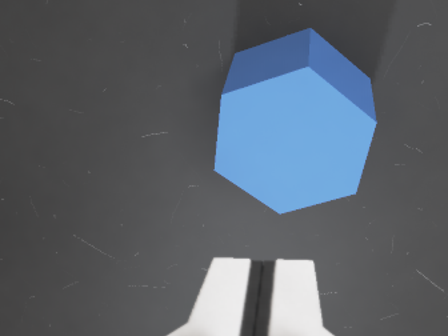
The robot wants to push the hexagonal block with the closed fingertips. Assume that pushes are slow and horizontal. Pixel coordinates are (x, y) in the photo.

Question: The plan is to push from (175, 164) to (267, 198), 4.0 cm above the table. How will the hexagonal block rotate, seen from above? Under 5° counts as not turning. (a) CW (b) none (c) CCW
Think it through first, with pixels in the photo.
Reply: In the photo, it goes mostly right.
The center of mass is at (294, 122). Projected to the push's height, it's at (293, 141).
The push's line passes below the center of mass.
Pushing right, below the center of mass, turns it counterclockwise.
Answer: c
